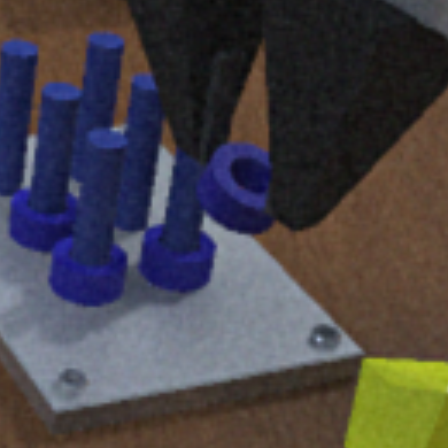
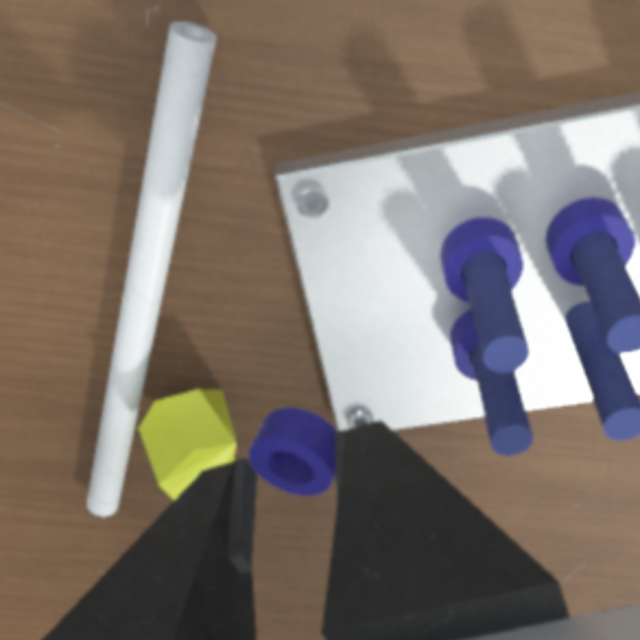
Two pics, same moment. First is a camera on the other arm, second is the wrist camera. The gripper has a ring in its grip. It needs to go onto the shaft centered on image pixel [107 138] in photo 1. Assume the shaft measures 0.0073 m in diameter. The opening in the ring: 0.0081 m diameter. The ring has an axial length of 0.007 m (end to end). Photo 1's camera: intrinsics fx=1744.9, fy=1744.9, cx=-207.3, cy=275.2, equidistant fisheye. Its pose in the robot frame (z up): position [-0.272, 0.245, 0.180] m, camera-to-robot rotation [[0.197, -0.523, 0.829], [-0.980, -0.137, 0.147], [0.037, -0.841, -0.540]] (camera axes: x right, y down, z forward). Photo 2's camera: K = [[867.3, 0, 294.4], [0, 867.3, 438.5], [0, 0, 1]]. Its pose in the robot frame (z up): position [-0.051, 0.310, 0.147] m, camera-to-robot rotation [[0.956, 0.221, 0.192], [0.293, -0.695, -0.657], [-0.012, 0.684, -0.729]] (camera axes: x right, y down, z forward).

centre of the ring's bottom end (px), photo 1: [236, 202]
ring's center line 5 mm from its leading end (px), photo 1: [248, 182]
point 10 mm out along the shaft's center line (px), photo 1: [114, 88]
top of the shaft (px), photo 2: [506, 354]
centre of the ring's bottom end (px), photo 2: [304, 436]
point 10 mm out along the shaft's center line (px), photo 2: [517, 395]
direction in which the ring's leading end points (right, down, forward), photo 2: [0.34, -0.74, 0.58]
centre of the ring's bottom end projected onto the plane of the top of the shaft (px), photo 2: [304, 414]
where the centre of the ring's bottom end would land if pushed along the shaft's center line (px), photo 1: [230, 231]
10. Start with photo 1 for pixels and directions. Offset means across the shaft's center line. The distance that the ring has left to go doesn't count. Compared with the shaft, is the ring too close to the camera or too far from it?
Too close
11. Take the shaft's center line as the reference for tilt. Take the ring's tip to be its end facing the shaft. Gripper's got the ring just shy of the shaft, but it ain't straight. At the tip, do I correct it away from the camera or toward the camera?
Toward
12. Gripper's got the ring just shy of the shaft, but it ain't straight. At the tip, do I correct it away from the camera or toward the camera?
Toward
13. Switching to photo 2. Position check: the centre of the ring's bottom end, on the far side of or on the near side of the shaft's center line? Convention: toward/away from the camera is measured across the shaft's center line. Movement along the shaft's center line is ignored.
far side
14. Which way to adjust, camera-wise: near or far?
Near.
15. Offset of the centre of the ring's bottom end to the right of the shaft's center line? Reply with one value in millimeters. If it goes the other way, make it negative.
-33.7
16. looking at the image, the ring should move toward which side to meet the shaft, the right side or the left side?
the right side
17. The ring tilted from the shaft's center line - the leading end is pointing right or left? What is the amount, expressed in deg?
right, 20°
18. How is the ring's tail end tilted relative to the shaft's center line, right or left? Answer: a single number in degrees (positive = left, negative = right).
20
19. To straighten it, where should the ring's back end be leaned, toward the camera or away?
It should be leaned toward the camera.
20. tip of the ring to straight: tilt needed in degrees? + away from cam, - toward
+5°
